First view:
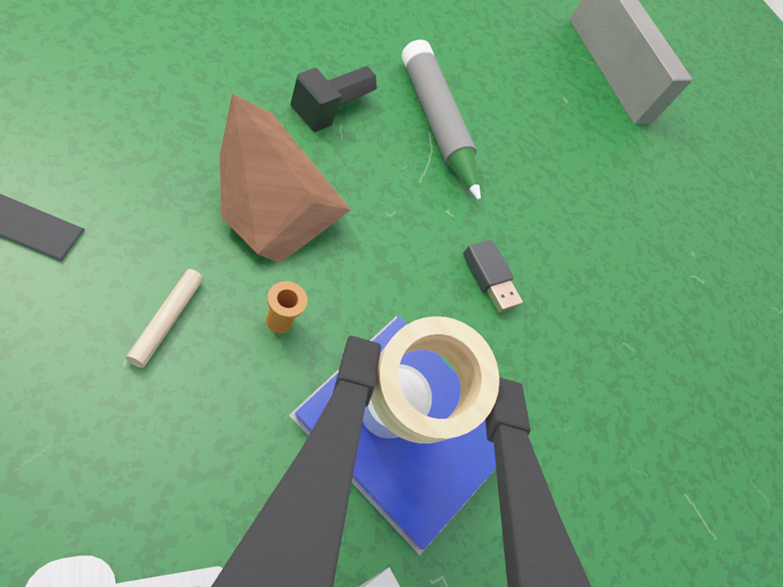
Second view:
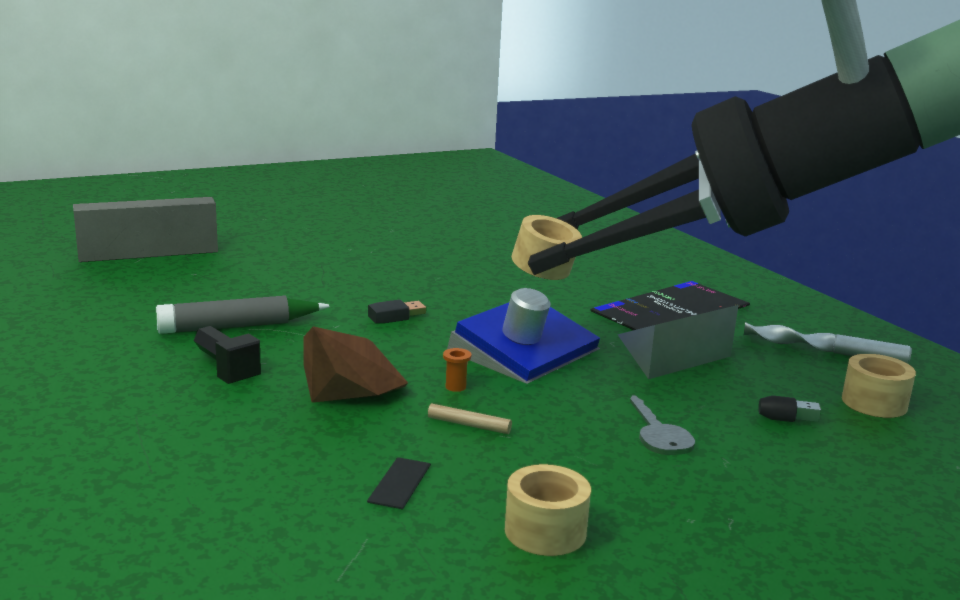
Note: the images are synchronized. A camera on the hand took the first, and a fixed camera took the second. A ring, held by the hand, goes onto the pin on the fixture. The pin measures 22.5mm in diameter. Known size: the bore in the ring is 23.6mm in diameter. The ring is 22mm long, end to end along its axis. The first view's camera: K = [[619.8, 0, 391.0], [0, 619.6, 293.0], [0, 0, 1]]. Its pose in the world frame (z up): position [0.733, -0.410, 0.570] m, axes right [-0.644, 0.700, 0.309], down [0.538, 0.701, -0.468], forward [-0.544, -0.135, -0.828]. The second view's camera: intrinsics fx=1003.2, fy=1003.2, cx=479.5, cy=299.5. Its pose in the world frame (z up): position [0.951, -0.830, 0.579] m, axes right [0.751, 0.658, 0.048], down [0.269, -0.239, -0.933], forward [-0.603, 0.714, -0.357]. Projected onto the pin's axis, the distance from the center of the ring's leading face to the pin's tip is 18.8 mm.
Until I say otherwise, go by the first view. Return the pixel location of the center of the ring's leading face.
[423, 387]

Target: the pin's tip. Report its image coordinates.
[400, 395]

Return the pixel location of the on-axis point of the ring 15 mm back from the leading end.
[434, 379]

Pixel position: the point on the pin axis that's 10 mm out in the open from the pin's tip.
[405, 389]

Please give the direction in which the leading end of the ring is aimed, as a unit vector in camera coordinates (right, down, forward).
[-0.17, 0.29, 0.94]

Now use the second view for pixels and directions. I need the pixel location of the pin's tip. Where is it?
[531, 296]

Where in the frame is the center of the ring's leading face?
[540, 264]

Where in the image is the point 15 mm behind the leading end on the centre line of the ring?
[548, 240]

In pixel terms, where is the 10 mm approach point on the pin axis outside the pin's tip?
[536, 281]

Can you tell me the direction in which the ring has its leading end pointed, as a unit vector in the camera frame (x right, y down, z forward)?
[-0.26, 0.84, 0.47]

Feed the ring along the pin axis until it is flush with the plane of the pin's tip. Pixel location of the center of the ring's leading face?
[532, 293]

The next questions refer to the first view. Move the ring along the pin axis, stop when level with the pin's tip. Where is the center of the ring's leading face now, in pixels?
[411, 398]

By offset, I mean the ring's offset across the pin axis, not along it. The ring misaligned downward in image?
Yes

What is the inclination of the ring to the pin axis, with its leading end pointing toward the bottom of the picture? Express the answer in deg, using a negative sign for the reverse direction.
-3

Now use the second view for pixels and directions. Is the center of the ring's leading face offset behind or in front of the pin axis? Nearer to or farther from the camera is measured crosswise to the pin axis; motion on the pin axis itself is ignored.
behind
